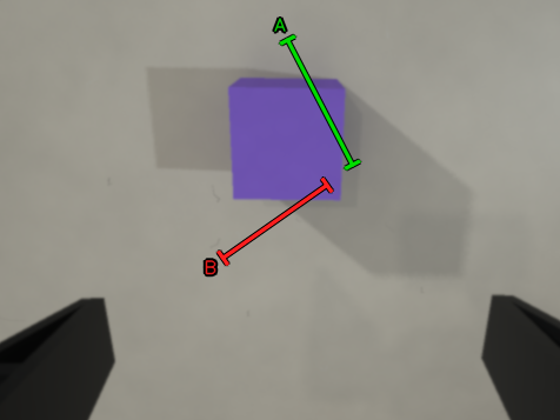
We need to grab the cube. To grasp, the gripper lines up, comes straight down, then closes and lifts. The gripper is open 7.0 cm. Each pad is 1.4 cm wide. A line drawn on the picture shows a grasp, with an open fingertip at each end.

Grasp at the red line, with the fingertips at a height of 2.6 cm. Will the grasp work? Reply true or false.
false
